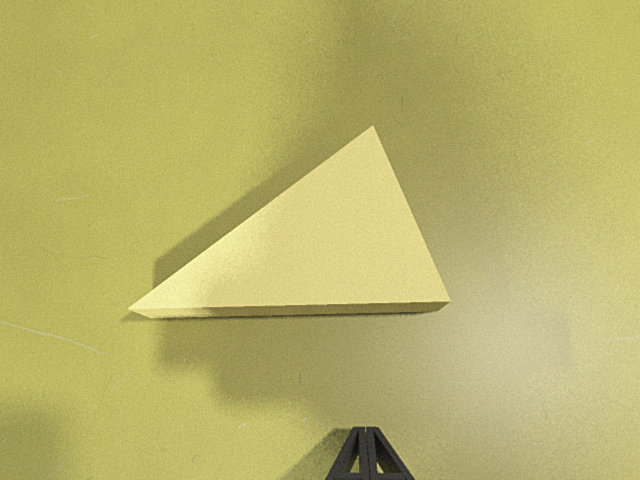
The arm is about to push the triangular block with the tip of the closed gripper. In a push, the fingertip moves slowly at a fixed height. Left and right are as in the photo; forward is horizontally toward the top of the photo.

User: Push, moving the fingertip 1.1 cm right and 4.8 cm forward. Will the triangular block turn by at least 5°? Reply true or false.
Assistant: true

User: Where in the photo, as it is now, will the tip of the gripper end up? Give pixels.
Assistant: (398, 269)

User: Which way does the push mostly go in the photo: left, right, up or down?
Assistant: up

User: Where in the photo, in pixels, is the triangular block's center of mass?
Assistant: (319, 249)
